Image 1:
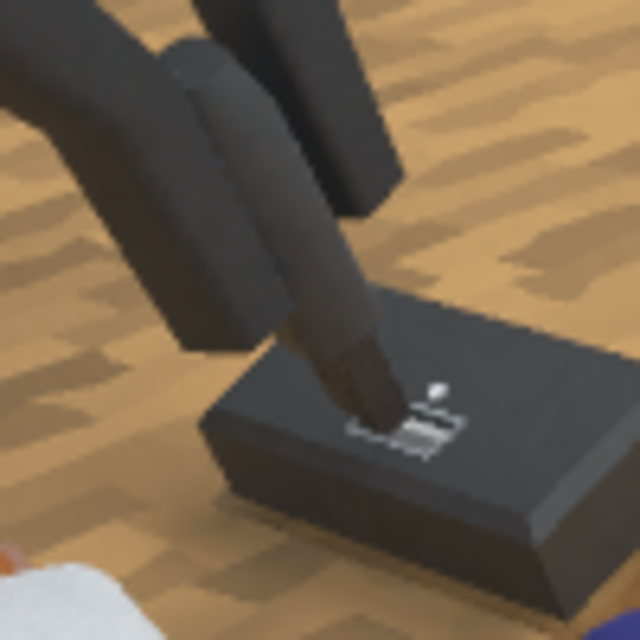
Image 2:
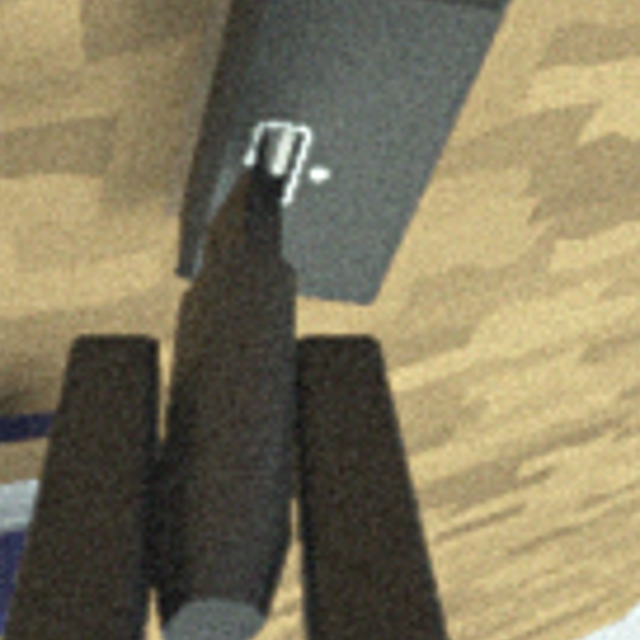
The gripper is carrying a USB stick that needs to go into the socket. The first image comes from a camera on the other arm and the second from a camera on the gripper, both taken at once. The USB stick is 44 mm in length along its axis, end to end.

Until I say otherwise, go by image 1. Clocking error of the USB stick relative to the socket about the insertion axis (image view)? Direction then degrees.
CW 14 deg
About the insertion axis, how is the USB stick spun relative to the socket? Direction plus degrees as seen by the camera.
CW 14°
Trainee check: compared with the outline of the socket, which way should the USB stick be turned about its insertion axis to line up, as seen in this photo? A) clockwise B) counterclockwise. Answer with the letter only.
B
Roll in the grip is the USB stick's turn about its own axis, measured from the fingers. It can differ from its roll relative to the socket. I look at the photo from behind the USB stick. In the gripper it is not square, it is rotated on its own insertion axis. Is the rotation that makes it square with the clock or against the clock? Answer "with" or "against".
against
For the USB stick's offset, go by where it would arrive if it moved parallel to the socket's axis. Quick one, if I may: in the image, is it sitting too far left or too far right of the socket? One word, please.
left
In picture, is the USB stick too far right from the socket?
No
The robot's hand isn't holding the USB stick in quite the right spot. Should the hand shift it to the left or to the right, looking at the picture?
It should shift it to the right.
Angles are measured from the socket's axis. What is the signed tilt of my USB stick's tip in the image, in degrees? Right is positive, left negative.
3°
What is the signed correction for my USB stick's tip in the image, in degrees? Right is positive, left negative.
-3°
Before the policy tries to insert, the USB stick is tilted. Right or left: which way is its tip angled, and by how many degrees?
Right, 3 degrees
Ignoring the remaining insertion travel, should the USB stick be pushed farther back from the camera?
Yes.
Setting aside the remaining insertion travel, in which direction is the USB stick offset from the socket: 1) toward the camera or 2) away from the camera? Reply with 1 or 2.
1
